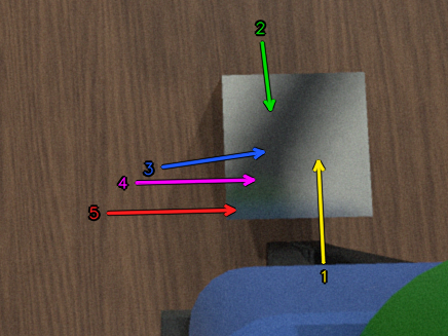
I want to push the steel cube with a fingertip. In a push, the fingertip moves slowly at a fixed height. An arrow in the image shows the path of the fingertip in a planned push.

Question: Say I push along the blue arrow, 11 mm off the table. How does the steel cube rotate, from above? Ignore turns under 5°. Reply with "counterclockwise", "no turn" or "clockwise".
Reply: no turn

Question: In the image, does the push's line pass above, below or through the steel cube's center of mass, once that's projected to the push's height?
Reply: Through it

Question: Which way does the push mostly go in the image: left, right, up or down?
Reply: right

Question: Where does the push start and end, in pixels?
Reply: From [162, 167] to [262, 152]
